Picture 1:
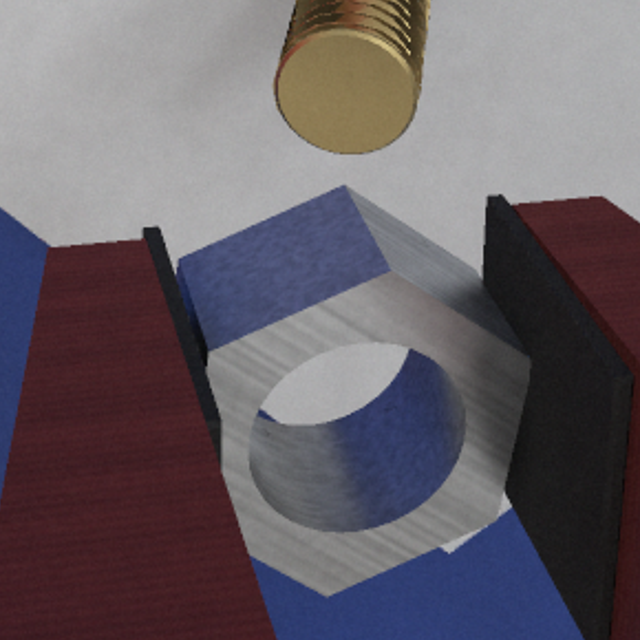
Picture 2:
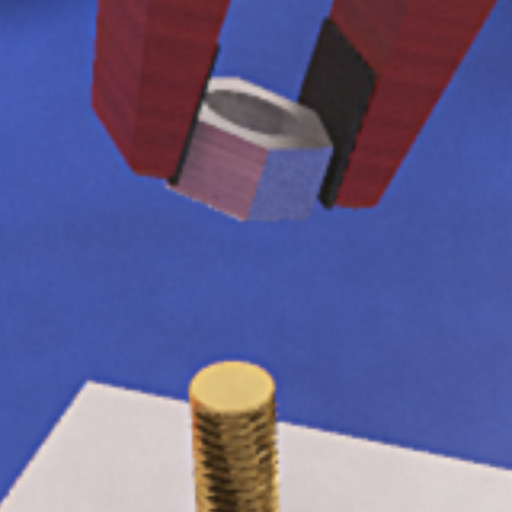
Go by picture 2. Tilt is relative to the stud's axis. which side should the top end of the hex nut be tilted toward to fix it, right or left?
left

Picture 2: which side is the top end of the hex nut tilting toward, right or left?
right

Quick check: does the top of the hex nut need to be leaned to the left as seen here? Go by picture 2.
Yes.

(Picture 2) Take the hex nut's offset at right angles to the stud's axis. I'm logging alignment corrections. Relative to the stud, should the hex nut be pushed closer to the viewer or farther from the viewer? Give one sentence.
It should be pushed closer to the viewer.

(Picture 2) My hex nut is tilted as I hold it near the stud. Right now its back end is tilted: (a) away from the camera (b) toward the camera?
a

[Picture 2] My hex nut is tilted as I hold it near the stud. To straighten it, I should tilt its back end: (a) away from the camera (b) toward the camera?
b

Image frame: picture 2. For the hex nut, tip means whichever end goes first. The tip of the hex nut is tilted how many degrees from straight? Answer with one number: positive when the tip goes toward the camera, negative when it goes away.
+10°

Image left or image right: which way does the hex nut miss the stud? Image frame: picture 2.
Image right

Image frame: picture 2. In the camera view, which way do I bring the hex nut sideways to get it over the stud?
To the left

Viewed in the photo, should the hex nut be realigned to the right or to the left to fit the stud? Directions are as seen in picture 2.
Left
